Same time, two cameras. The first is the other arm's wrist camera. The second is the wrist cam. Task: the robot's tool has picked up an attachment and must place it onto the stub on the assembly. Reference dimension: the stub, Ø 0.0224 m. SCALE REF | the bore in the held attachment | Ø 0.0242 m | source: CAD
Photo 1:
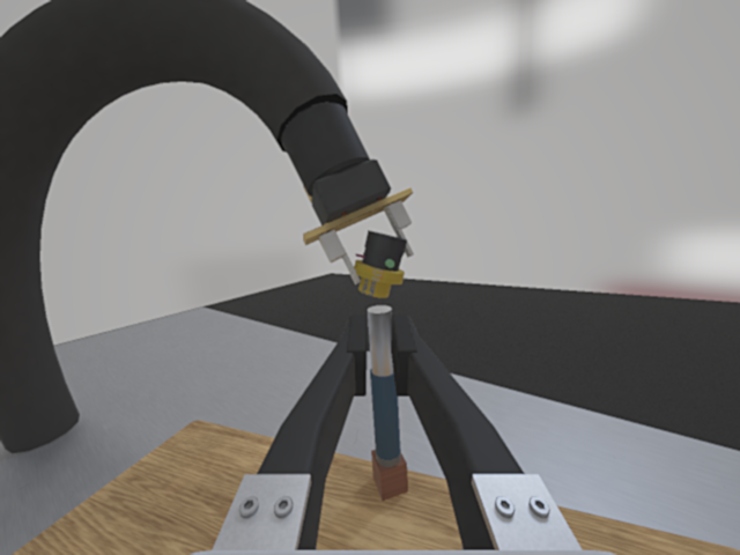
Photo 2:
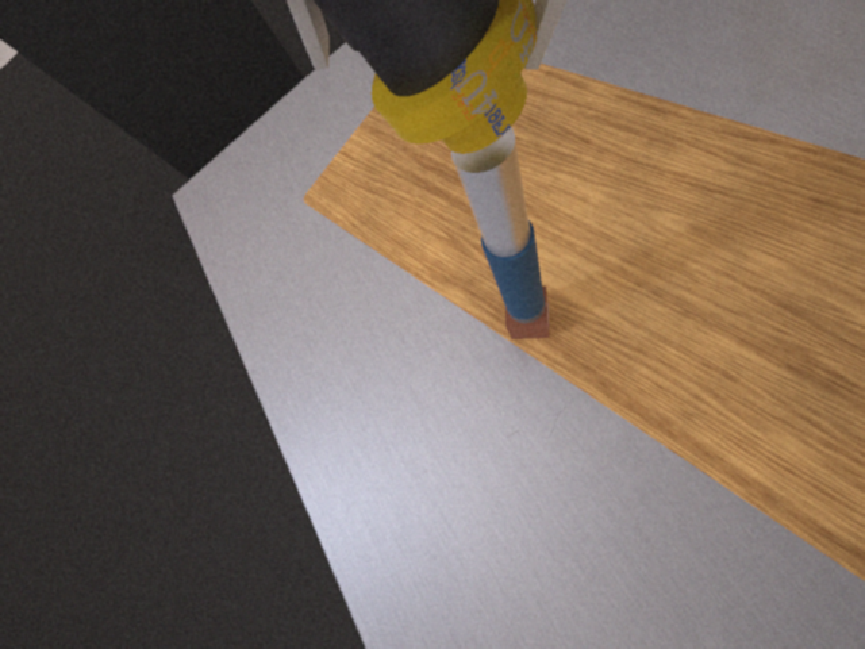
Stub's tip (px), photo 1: (379, 309)
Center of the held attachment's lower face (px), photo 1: (373, 292)
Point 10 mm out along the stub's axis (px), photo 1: (378, 298)
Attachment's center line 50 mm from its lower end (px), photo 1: (386, 239)
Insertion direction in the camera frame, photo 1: [0.07, 0.98, 0.19]
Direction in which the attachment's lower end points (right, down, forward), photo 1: [-0.23, 0.95, 0.19]
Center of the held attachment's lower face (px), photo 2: (483, 114)
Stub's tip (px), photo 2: (482, 145)
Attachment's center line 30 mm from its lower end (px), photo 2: (428, 23)
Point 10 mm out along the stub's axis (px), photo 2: (476, 123)
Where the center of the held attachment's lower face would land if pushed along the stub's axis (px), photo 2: (492, 150)
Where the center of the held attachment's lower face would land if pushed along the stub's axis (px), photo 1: (374, 308)
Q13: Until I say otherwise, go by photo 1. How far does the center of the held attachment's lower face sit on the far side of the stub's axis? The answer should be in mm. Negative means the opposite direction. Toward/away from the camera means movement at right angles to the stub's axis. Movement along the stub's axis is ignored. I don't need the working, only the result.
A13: +2.0
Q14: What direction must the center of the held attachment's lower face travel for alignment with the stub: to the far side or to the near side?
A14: Near side
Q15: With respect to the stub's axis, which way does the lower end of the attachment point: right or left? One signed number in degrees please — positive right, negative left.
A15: -17
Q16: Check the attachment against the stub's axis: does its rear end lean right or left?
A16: Right
